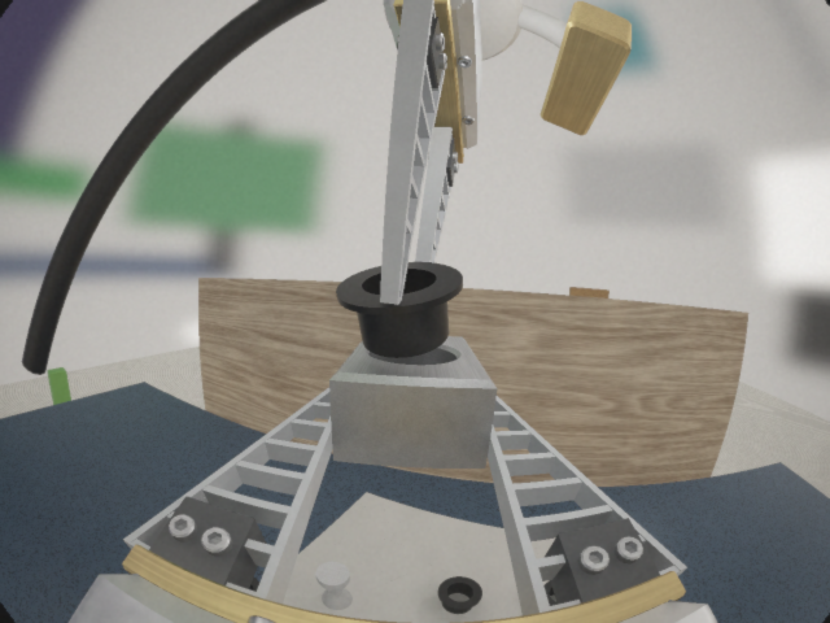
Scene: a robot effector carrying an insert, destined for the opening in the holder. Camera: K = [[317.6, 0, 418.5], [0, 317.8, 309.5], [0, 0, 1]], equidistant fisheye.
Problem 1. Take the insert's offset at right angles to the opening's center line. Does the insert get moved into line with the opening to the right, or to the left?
right
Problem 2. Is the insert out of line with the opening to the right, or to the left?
left
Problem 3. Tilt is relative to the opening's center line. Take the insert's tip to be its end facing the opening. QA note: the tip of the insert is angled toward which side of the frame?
Right
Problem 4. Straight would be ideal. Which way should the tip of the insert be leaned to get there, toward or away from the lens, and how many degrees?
Toward the lens, 18°
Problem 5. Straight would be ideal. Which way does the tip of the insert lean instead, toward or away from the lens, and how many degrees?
Away from the lens, 18°
